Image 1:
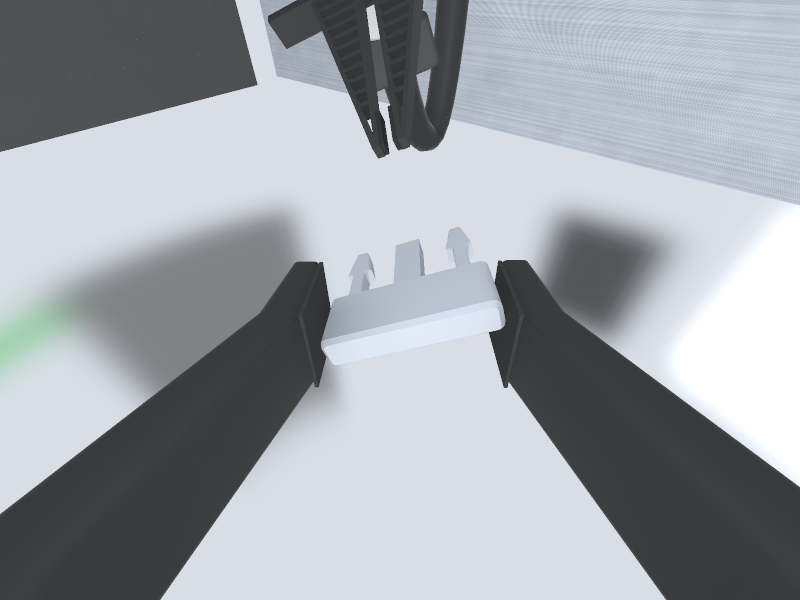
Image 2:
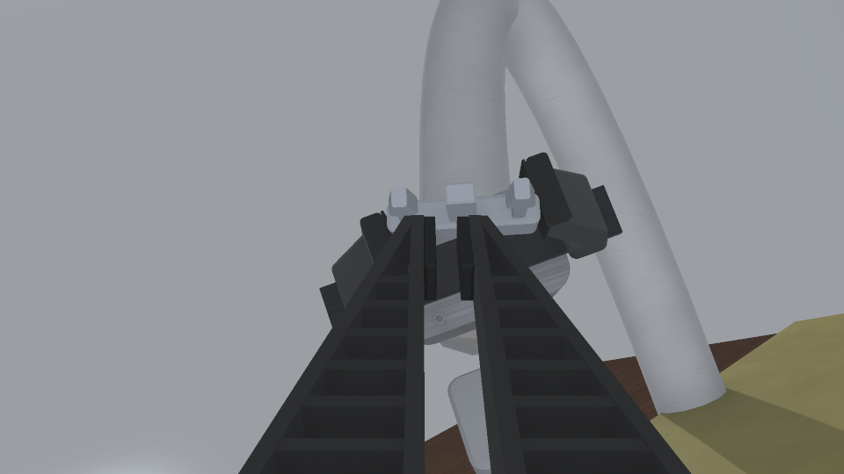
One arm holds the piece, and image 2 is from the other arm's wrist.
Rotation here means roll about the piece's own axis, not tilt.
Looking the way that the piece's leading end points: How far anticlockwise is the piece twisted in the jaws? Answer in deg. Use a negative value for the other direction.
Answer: 17
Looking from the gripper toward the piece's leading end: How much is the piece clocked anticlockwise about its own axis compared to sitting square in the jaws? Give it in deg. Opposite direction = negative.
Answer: 17
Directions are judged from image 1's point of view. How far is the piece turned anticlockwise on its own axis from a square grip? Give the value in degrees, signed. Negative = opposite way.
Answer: 17
